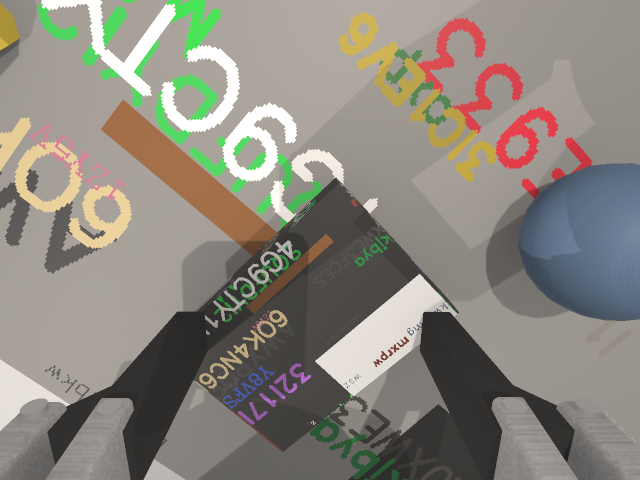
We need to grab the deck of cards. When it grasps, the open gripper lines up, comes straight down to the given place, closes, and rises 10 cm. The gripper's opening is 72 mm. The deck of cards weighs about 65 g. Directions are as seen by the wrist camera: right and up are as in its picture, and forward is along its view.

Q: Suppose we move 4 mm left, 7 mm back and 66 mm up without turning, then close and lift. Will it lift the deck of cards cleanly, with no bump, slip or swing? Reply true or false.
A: false
